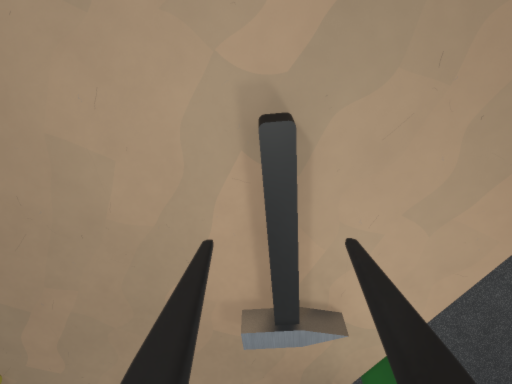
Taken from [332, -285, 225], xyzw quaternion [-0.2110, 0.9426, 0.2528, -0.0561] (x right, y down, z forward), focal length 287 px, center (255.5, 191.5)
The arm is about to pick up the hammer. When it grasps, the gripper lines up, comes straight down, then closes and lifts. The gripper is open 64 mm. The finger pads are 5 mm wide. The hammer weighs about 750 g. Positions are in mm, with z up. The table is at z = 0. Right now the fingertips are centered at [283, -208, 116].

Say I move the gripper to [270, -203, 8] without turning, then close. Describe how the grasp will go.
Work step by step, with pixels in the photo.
Open fingertips: [243, 166] and [320, 165]
Their height above the table: 8 mm
Way in: clear.
The fingers overlap it by 15 mm from their tips.
Width at the pads: 27 mm
Once gripped, the pads press on it head-on.
Weight: about 750 g
Center of mass: [283, 318], 188 mm horizontally from the middle of where it's gripped
That's more twist than the pads can resist.
Answer: It swings in the fingers, since they grip too far from its center of mass.

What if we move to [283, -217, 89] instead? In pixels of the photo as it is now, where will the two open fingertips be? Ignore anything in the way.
[226, 198] and [342, 197]

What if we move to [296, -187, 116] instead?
[176, 263] and [302, 262]

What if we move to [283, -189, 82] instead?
[210, 227] and [313, 226]

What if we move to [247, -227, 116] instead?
[299, 239] and [433, 237]

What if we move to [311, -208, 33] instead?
[192, 153] and [281, 152]

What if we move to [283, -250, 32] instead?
[253, 116] and [348, 115]

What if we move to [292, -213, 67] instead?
[214, 180] and [317, 179]

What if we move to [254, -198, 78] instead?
[258, 228] and [358, 227]
